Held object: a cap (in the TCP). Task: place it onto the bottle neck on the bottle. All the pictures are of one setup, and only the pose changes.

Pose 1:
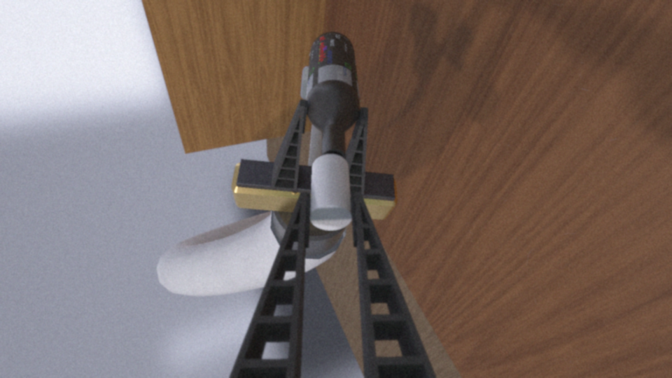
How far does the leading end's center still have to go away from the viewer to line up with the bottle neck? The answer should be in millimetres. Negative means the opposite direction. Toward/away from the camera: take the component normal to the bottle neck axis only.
-0.1
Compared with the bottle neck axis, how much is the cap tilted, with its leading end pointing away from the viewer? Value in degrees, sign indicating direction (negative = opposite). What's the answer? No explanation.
0.0
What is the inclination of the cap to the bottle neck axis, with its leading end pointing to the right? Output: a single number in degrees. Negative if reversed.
-0.3

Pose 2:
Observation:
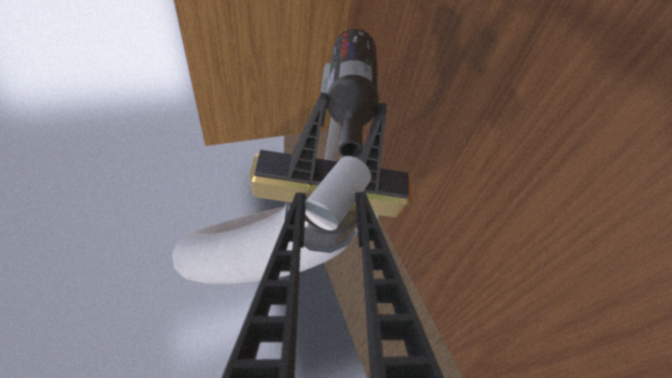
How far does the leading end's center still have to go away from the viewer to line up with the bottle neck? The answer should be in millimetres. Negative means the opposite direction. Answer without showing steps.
0.8
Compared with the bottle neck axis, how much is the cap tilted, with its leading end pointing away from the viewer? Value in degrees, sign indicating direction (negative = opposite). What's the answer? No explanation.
-1.3
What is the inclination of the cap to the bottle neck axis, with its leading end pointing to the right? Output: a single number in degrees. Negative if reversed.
27.6

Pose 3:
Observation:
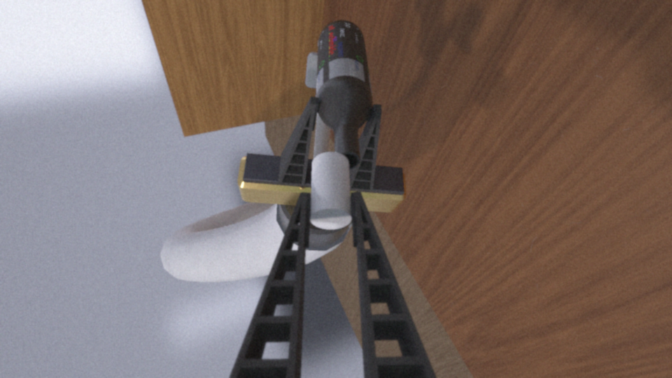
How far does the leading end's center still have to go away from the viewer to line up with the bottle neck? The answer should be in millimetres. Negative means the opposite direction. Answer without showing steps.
-0.5
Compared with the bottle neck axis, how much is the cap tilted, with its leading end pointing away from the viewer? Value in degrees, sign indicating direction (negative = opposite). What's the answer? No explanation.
-2.8
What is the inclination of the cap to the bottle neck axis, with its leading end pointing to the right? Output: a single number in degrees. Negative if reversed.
0.3

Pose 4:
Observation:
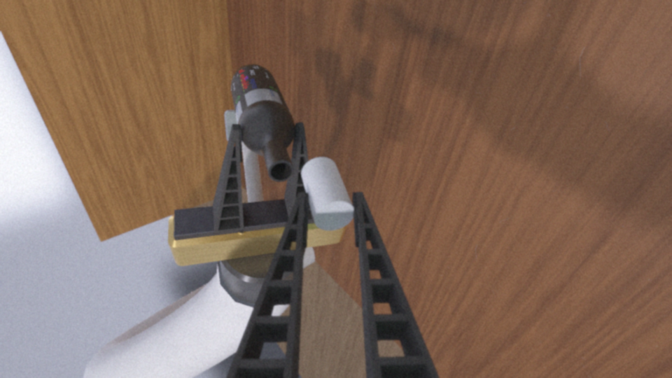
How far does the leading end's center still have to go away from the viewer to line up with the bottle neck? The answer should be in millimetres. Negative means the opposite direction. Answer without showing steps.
-6.3
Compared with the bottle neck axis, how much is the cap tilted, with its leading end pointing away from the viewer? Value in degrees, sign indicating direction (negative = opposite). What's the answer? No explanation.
-2.9
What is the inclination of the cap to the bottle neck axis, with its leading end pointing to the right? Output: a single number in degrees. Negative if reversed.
4.1

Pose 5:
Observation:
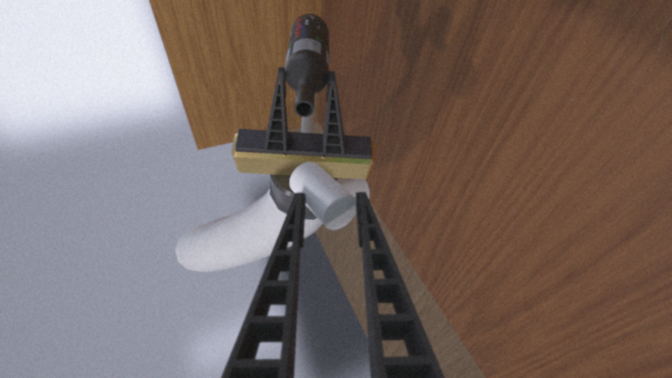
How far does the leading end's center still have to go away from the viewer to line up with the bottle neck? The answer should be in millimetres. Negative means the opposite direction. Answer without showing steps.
5.1
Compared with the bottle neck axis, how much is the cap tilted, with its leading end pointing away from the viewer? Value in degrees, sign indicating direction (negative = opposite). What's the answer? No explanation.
15.6
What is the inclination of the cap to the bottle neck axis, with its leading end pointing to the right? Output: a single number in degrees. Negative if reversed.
-30.2

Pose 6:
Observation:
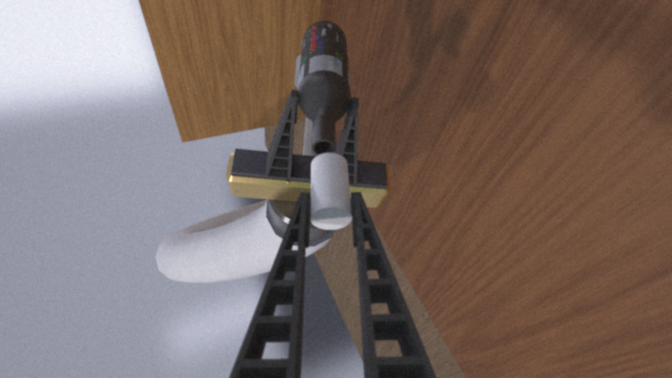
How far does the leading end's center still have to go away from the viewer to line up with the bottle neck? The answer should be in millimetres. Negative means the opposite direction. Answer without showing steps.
1.1
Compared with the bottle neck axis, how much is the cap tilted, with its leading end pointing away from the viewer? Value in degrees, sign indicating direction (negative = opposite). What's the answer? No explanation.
-1.6
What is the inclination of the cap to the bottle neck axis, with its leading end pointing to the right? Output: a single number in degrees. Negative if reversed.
-1.3

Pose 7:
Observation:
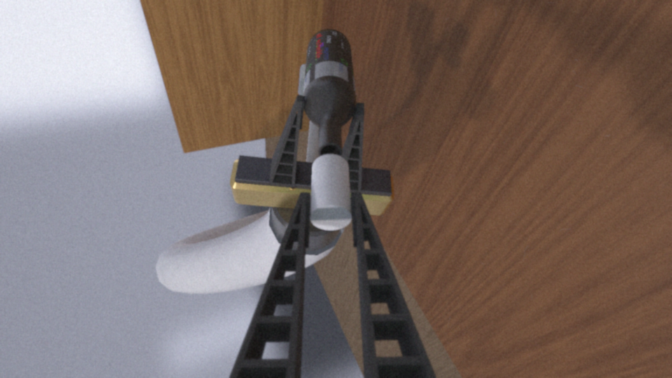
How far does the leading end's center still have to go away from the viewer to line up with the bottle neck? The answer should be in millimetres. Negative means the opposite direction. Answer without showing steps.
0.0
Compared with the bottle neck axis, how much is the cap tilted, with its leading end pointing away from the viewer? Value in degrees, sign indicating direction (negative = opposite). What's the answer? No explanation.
0.0
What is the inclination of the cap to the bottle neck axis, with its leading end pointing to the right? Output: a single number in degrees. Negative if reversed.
0.0

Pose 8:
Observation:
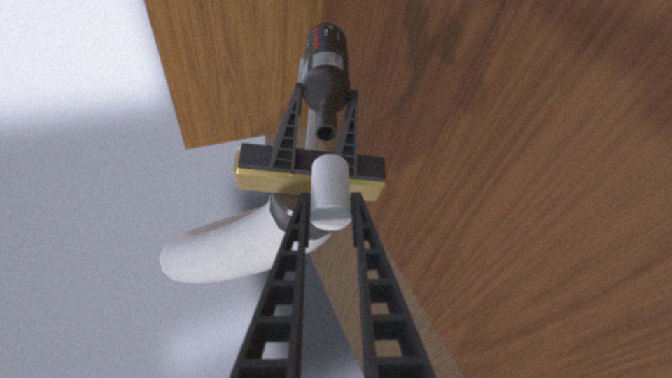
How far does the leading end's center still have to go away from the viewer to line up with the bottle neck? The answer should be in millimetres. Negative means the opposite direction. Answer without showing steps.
3.5
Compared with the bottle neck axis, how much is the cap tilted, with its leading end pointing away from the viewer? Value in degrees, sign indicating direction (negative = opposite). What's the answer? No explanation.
0.0
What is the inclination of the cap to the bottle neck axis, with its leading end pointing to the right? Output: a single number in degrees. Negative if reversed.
0.0
